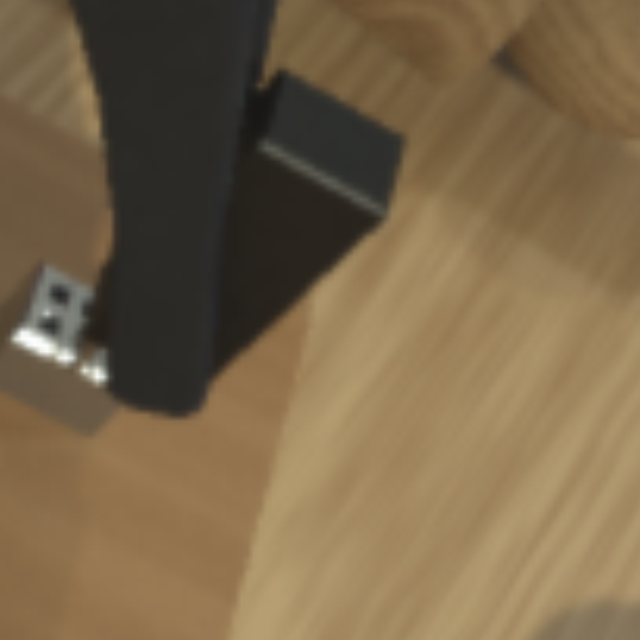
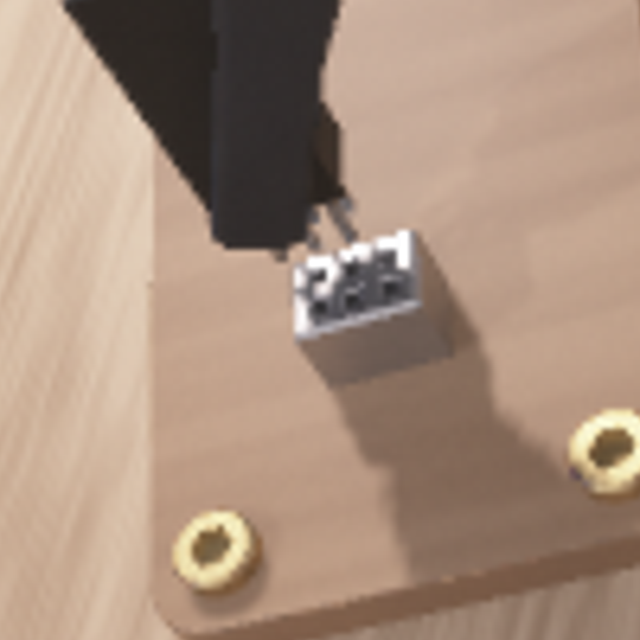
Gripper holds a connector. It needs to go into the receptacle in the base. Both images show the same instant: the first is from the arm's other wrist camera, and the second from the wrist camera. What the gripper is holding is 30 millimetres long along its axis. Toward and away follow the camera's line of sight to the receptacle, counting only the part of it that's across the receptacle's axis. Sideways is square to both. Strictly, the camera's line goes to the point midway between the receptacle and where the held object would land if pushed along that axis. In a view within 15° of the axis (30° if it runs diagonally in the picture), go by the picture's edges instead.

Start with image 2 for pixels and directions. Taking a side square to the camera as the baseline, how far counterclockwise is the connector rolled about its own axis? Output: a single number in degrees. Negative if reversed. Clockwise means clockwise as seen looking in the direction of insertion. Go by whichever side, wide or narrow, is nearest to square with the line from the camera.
-24
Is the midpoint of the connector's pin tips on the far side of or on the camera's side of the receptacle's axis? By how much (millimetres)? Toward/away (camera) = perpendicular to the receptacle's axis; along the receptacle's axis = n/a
far side, 4.1 mm
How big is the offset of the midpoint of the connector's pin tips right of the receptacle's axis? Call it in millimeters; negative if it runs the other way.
-0.2
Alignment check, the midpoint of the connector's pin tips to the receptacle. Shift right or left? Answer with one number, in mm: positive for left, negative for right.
-0.2
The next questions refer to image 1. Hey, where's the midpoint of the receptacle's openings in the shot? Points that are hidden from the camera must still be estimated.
(88, 326)
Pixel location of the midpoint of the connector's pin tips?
(108, 372)
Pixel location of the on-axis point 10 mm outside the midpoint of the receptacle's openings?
(156, 253)
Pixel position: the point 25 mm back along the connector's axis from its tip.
(296, 180)
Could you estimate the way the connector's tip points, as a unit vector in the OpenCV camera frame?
[-0.42, 0.36, 0.84]
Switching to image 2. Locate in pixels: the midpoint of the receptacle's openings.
(352, 281)
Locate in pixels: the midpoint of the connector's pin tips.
(316, 233)
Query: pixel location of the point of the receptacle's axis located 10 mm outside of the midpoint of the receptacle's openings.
(294, 196)
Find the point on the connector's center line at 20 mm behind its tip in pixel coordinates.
(193, 46)
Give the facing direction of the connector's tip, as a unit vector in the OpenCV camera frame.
[0.44, 0.51, 0.74]
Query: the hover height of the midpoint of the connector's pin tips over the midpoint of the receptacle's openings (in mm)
1.5 mm
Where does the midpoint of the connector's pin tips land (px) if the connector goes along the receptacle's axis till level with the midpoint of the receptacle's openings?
(325, 246)
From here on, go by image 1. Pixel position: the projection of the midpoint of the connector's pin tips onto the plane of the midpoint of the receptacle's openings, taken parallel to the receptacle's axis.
(98, 382)
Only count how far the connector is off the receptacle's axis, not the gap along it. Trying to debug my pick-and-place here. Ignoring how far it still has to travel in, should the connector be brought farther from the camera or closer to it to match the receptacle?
Farther
